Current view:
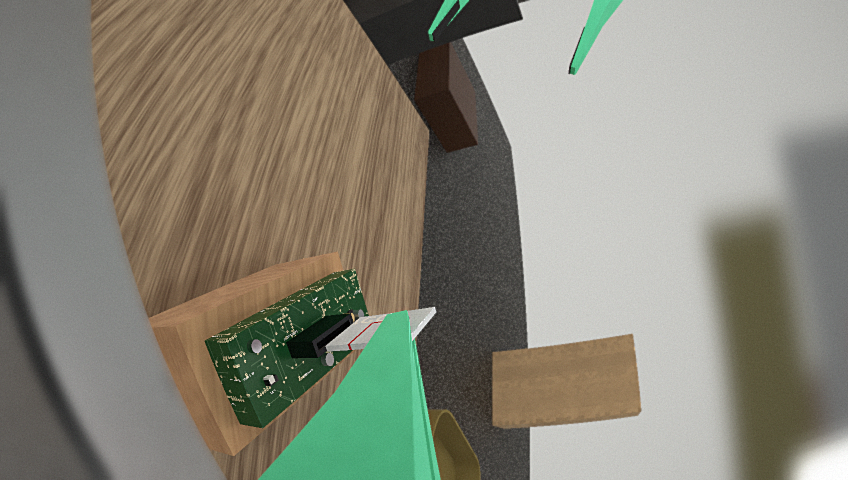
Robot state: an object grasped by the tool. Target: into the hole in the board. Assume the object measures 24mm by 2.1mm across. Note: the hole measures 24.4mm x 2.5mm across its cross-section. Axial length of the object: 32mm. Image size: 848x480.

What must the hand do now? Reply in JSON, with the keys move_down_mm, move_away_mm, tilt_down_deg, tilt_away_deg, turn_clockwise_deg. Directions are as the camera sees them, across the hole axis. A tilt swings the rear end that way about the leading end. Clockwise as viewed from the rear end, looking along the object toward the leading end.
{"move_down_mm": 0.0, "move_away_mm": 11.6, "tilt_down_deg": 1, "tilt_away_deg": 2, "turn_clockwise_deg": 2}
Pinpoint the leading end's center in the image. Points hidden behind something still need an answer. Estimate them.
(344, 333)
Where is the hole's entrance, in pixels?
(335, 334)
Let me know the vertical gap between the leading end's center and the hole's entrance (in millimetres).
13.0
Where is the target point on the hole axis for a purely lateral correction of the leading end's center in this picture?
(362, 332)
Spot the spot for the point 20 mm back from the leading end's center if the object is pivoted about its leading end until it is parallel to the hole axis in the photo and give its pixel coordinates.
(392, 329)
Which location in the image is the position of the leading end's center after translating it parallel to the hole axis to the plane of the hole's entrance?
(317, 335)
